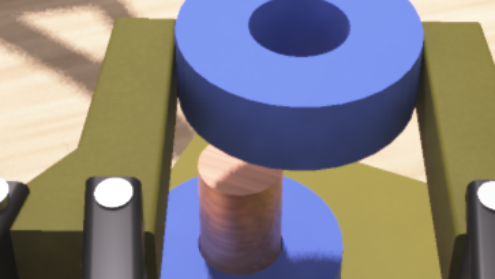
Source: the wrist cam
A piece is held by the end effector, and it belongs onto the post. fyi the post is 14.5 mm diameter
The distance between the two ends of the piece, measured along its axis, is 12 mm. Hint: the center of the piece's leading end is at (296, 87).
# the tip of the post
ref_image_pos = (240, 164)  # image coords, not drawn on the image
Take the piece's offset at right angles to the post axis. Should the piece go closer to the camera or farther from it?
Farther
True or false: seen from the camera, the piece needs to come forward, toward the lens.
False
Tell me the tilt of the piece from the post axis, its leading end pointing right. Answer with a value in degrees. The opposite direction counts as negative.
0
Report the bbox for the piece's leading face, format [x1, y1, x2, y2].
[178, 17, 415, 172]
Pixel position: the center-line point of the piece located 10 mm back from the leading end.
(298, 36)
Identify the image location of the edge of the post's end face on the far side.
(242, 134)
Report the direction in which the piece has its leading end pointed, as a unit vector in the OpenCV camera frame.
[-0.02, 0.84, 0.54]
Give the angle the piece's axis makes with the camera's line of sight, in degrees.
50°
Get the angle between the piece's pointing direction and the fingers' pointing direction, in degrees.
93°
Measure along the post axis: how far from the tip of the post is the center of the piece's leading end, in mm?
22 mm
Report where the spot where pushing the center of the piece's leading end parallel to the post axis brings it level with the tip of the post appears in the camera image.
(293, 191)
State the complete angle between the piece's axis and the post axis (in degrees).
0°
